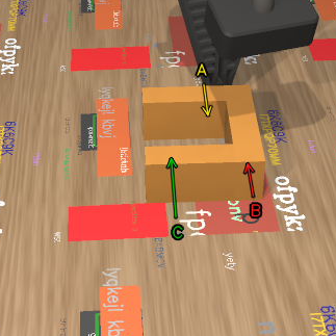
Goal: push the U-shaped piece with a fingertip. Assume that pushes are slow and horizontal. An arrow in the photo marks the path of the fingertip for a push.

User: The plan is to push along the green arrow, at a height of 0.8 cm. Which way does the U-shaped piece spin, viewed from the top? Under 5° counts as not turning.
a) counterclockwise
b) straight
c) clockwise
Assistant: c
